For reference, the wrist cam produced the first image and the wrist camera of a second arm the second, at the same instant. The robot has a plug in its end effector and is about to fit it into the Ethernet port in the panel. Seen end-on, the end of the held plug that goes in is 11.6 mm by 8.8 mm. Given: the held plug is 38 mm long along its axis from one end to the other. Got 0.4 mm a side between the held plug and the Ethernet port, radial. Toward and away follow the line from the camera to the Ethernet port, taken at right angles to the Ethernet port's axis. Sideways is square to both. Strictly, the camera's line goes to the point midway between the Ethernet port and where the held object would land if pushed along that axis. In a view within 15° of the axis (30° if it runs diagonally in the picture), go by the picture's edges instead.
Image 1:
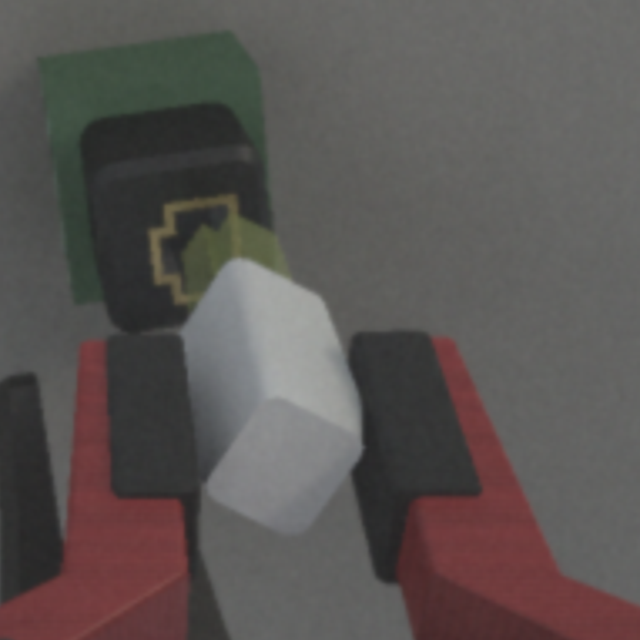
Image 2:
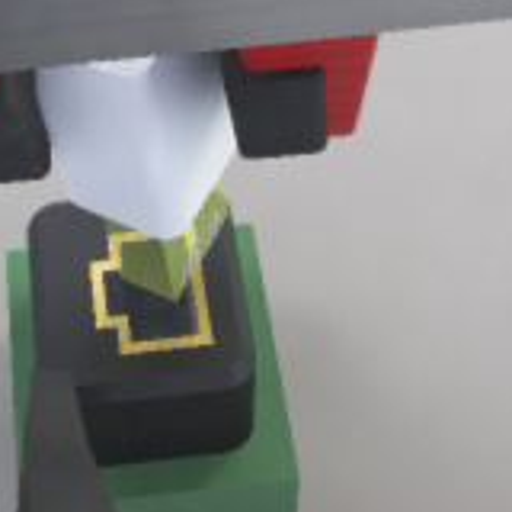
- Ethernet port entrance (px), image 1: [204, 249]
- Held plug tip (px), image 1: [229, 258]
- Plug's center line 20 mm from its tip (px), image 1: [254, 352]
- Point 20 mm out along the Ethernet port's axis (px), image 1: [242, 337]
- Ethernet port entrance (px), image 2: [158, 287]
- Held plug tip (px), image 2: [175, 246]
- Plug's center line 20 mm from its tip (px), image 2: [149, 133]
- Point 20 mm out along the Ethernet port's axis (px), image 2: [151, 179]
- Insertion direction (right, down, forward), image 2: [0.06, 0.66, 0.75]
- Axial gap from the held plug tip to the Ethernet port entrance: 5.4 mm
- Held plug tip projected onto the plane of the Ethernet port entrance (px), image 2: [176, 273]
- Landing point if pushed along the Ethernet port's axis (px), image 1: [219, 237]
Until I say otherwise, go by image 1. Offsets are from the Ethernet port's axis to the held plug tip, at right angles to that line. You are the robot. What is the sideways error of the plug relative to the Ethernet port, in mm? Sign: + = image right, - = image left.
+2.4 mm
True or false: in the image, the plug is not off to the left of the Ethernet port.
True
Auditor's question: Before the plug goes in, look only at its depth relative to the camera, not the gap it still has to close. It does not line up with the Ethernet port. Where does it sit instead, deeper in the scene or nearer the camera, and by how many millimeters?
Nearer the camera, 0.8 mm
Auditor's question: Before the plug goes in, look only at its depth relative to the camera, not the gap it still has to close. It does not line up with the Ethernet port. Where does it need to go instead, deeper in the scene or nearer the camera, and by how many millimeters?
Deeper in the scene, 0.8 mm
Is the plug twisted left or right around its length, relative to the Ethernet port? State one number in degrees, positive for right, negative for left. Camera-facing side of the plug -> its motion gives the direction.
36
